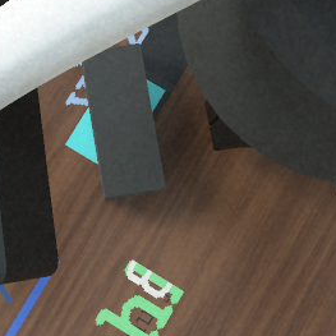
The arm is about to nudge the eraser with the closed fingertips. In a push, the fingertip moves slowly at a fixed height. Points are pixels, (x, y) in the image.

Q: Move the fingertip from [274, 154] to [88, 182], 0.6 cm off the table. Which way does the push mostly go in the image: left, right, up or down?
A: left

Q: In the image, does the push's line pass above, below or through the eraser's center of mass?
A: Below it

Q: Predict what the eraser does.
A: It slides, and turns clockwise by about 55° (seen from above).
